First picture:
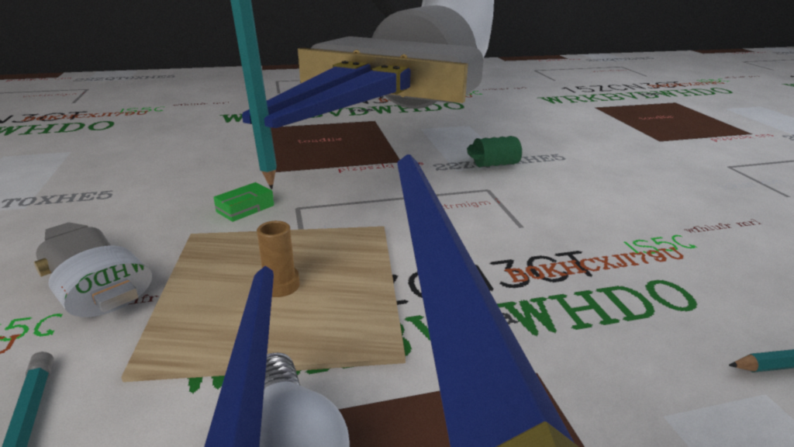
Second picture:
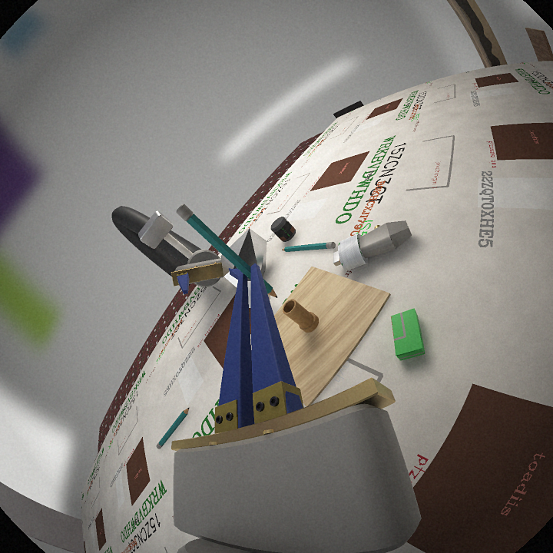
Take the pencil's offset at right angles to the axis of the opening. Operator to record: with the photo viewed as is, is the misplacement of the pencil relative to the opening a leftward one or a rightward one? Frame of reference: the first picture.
Rightward
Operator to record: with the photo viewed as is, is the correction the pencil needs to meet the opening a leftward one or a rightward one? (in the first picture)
Leftward
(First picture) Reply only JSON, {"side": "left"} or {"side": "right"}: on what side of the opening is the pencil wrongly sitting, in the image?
{"side": "right"}
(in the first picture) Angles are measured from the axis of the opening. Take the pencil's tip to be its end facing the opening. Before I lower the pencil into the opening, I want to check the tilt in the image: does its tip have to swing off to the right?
No
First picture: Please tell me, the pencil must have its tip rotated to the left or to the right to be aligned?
To the left.
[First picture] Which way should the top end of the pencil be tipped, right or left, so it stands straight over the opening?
It should be tipped right.
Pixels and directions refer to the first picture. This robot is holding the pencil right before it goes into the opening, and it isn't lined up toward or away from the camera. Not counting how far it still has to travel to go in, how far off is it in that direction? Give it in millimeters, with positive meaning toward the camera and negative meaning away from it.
-4.7 mm
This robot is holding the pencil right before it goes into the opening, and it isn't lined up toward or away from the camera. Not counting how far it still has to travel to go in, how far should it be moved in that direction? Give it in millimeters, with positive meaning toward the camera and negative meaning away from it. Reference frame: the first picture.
+4.7 mm
